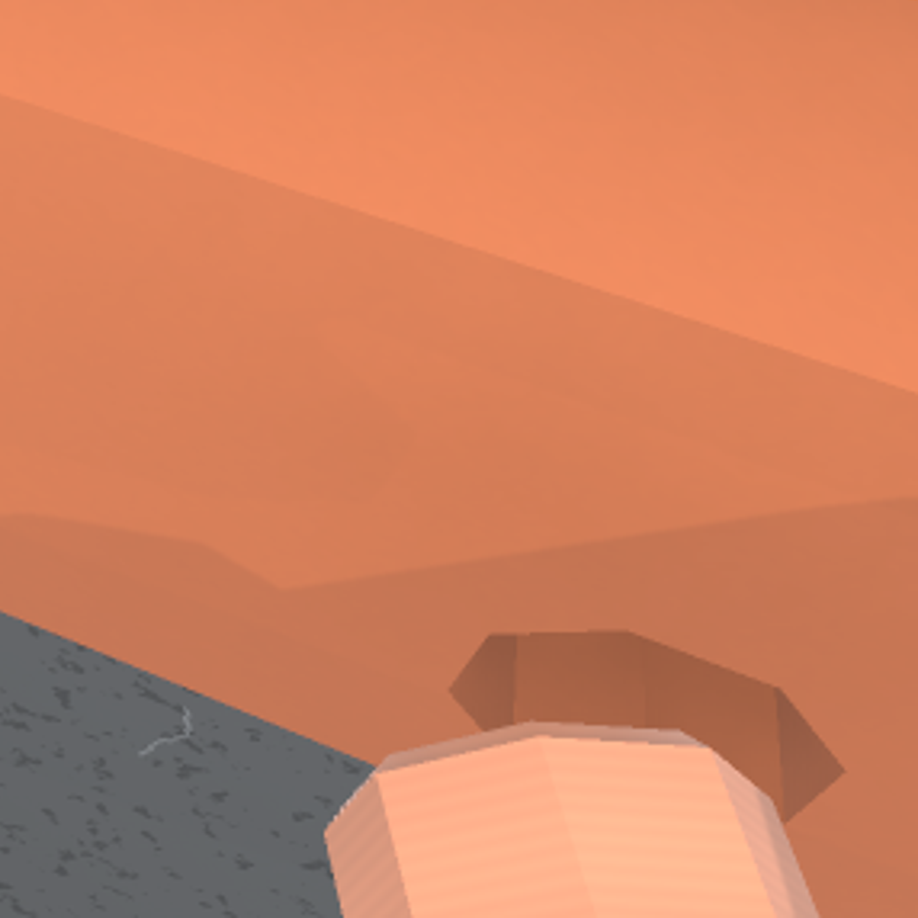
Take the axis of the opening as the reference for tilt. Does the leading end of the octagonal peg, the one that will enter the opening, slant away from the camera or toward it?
toward
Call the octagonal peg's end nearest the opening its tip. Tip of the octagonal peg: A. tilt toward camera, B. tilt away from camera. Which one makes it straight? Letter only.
B
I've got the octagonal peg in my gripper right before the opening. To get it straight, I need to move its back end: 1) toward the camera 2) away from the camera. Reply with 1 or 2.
1
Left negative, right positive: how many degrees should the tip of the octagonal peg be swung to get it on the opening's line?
19°
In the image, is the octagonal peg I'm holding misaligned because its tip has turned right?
No
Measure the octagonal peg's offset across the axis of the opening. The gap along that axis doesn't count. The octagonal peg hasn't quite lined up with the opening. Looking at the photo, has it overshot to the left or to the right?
It has overshot to the left.
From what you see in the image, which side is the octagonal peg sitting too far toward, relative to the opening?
The left
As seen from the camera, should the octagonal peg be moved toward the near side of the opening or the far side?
far
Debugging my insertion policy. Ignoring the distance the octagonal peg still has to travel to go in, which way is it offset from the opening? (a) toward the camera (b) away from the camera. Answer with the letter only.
a
